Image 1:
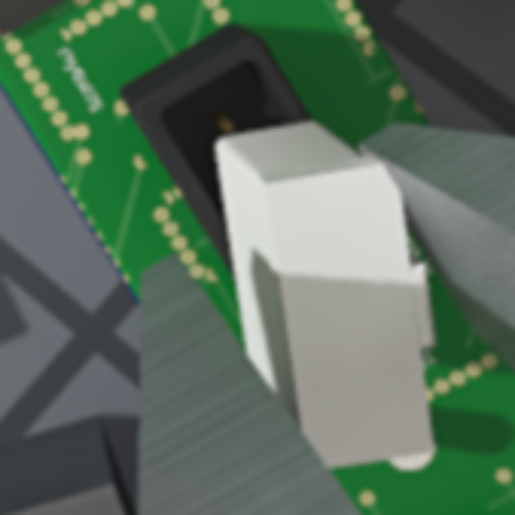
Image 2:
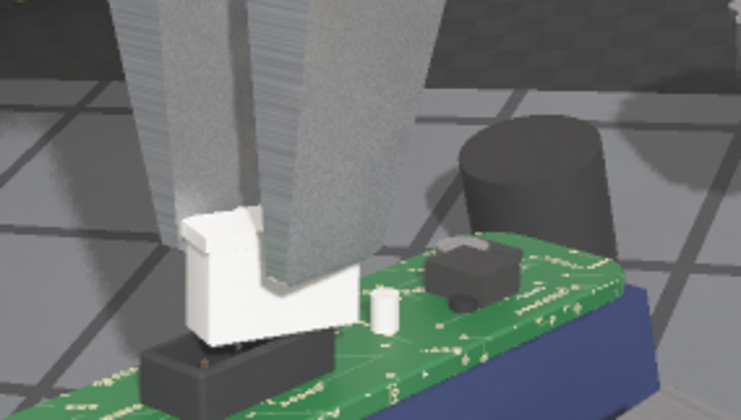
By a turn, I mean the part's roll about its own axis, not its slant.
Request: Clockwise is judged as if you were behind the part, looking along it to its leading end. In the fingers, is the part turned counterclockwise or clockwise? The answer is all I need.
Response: clockwise
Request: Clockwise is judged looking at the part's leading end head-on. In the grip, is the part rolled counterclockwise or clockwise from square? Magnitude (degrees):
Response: 23 degrees counterclockwise
